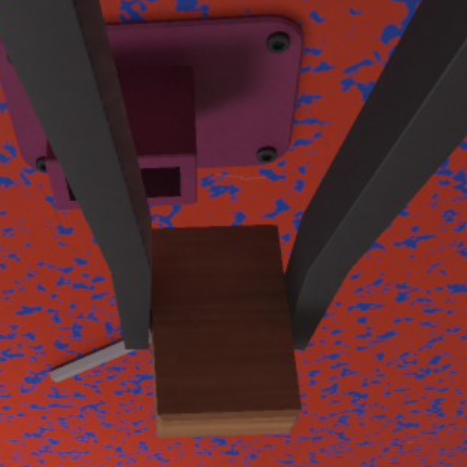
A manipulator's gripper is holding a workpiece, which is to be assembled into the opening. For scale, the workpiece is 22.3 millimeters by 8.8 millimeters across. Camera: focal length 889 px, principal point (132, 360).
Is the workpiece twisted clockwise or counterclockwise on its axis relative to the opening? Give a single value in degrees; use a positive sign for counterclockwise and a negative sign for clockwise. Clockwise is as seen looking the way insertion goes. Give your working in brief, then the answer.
Across its leading end, its midline runs from (151, 239) to (268, 236)
Matched to the opening, that would run from (151, 242) to (269, 233)
So it's rolled about 4° clockwise
=> -4
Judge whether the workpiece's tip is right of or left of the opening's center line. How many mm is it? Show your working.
Leading end at (210, 238), opening at (123, 184)
Gap along the axis ≈ 24.2 mm
Pushed straight in, it lands at (205, 129)
Its miss has a component of 82.4 px right
Scale that way ≈ 5.12 px/mm
Offset = 82.4 / 5.12 = 16.1 mm
=> 16.1 mm right
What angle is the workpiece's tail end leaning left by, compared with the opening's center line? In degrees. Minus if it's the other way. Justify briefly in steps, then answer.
Leading end at (210, 238)
30 mm back along its center line: (224, 394)
If it were straight, that would be at (217, 395)
The difference has a component of 7.3 px right
At about 6.25 px/mm, that's 7.3 / 6.25 = 1.2 mm
Its tail end leans asin(1.2 / 30) = 2° that way, so its leading end points left
=> -2
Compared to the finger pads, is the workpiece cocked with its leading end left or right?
left
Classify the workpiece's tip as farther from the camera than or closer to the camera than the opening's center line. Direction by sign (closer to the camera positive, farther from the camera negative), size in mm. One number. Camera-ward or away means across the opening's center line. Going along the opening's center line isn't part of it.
16.2
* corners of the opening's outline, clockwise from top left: (63, 171), (180, 166), (181, 196), (70, 201)
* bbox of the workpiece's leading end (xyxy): [151, 224, 271, 251]
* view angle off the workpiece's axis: 57 deg
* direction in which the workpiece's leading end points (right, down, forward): [-0.04, -0.90, 0.44]
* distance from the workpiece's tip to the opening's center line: 22.9 mm
